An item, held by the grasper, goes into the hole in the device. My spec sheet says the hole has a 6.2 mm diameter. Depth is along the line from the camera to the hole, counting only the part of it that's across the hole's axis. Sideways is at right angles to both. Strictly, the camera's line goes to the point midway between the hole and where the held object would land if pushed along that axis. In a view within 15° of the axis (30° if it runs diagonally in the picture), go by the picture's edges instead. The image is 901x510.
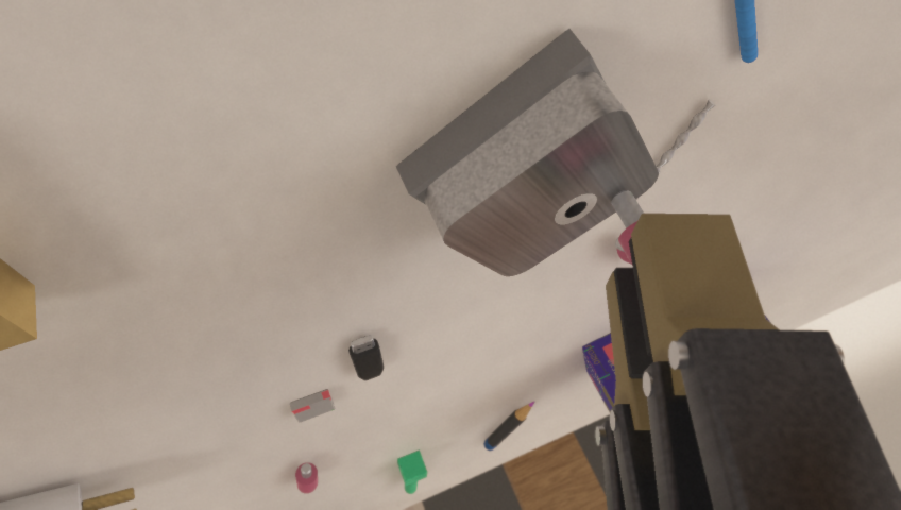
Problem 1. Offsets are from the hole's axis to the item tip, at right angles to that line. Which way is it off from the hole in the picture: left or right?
Right

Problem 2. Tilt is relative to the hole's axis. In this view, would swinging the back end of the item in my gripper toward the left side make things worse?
Yes

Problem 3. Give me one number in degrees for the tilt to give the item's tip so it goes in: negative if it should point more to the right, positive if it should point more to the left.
+3°

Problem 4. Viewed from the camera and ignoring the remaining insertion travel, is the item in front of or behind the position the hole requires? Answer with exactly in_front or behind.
behind
